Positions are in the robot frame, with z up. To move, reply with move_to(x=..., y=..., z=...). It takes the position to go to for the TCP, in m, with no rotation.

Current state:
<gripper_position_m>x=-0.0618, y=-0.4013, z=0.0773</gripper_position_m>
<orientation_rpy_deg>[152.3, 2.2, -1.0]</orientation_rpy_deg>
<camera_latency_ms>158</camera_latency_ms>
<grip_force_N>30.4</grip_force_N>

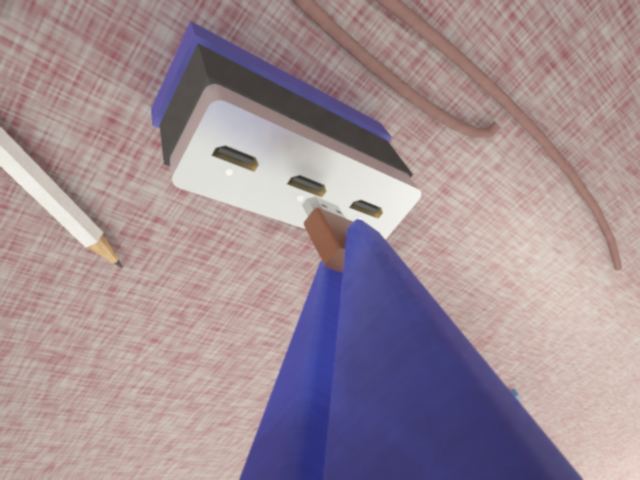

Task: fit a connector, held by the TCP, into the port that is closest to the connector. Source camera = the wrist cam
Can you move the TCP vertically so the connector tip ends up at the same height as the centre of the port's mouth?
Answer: move_to(x=-0.0618, y=-0.4013, z=0.0684)
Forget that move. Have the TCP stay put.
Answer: move_to(x=-0.0618, y=-0.4013, z=0.0773)
